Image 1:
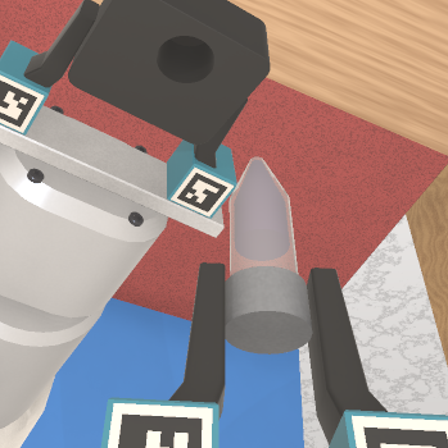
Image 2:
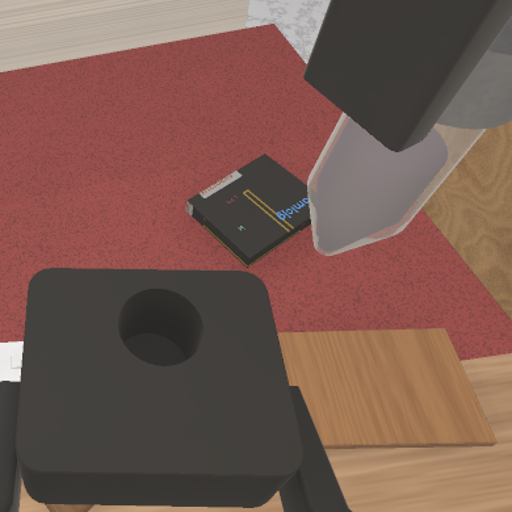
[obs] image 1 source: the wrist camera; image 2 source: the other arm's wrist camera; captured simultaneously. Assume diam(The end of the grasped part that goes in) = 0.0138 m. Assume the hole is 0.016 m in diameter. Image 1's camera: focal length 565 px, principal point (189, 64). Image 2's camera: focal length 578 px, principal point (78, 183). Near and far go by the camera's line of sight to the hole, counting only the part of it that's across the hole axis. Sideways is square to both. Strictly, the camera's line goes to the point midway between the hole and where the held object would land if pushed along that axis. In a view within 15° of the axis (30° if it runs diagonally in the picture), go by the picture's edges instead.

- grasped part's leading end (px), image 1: (256, 161)
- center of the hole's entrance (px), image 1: (185, 60)
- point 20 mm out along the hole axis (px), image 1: (180, 106)
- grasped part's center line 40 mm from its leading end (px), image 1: (266, 318)
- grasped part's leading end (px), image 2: (325, 246)
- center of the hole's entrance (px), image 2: (160, 325)
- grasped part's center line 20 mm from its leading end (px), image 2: (382, 160)
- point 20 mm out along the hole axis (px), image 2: (174, 266)
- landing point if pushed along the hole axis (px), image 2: (280, 327)
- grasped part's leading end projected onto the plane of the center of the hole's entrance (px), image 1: (252, 95)
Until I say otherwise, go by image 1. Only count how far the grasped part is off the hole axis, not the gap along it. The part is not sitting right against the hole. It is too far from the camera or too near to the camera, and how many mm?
Too far from the camera, by 12.0 mm.
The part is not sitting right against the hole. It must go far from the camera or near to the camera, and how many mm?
Near to the camera, by 12.0 mm.
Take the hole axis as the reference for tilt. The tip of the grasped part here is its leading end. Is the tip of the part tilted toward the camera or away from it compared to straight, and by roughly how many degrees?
Toward the camera, 2.8°
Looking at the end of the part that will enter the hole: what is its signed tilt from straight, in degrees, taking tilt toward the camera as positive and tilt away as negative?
2.8°
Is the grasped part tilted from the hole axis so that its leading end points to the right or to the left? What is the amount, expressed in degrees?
left, 0.4°
